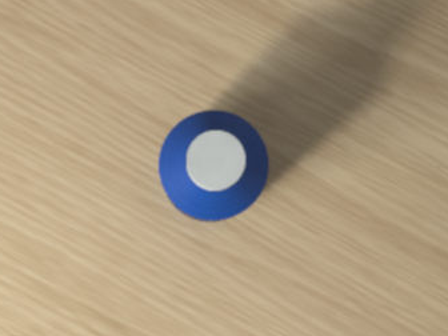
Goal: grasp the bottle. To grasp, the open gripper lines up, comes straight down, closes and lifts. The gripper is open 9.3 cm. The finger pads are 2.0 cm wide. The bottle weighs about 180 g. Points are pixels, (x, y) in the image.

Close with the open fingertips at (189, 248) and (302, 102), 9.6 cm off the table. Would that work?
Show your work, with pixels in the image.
Way in: clear.
The fingers overlap it by 3.0 cm from their tips.
They meet a corner or a slope.
That's too steep for friction to hold.
Answer: No
